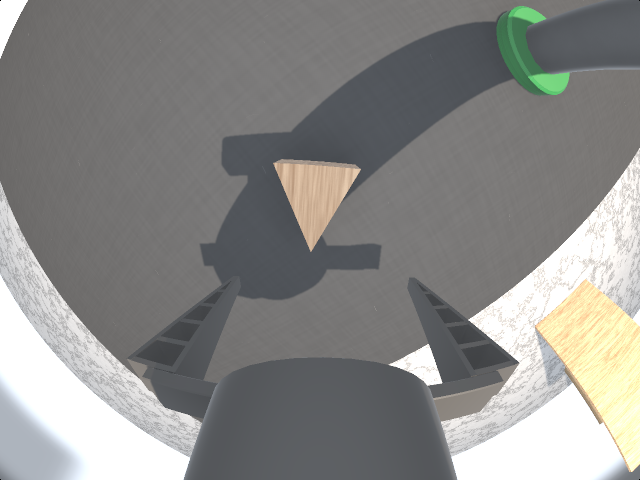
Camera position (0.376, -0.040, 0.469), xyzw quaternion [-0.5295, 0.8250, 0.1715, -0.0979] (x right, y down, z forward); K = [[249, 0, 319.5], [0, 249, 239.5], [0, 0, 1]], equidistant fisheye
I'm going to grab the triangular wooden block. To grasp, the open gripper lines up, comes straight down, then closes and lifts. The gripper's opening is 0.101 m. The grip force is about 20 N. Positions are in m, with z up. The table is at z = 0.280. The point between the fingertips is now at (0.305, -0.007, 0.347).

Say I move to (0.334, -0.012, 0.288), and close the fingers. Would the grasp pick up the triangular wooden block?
Yes.

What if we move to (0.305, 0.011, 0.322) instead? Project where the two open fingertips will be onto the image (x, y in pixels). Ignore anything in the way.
(230, 270) and (373, 273)

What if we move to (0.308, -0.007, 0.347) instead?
(237, 277) and (406, 278)

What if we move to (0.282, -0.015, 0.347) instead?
(271, 306) and (428, 304)

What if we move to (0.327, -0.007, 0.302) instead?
(243, 225) and (381, 226)

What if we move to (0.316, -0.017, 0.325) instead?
(253, 245) and (408, 247)

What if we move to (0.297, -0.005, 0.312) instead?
(258, 265) and (395, 266)
